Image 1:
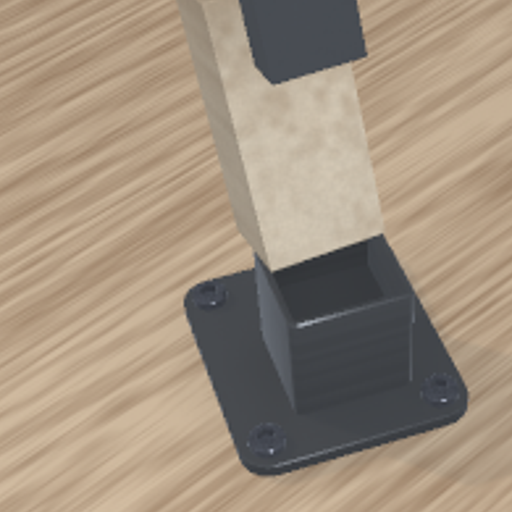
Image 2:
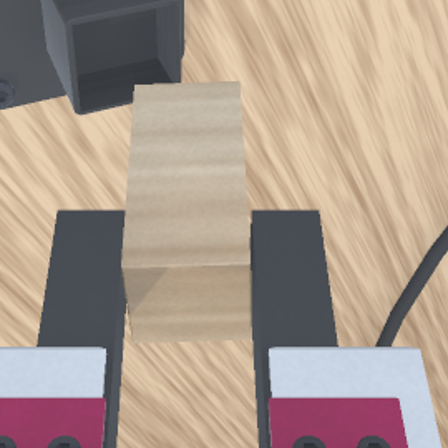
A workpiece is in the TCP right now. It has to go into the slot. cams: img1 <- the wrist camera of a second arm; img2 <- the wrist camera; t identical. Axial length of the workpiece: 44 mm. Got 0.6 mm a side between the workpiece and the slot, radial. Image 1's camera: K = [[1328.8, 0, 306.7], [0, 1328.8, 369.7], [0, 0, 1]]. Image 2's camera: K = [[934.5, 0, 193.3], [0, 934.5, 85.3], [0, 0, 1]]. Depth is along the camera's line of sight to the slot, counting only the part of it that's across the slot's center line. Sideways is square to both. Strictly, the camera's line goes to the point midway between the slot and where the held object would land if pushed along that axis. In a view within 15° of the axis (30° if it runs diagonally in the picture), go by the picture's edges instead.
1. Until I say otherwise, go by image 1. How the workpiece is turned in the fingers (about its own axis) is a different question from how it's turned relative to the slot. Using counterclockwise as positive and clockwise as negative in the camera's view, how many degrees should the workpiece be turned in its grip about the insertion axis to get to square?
-3°

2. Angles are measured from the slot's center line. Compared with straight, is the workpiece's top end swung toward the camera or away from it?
The top end is swung away from the camera.

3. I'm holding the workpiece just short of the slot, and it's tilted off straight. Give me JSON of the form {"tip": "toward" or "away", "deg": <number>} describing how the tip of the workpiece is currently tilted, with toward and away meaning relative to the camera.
{"tip": "toward", "deg": 19}

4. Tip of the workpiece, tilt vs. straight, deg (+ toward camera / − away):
19°

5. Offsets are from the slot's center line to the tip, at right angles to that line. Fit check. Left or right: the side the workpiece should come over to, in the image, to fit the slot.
Right

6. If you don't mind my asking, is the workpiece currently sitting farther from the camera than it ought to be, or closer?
closer

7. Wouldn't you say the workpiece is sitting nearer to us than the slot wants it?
Yes

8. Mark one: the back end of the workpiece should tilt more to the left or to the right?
right

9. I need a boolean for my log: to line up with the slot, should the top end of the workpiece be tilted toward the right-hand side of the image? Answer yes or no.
yes

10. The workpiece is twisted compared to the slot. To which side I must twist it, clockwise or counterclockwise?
Clockwise

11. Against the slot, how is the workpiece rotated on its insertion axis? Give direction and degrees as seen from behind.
Anticlockwise 3°
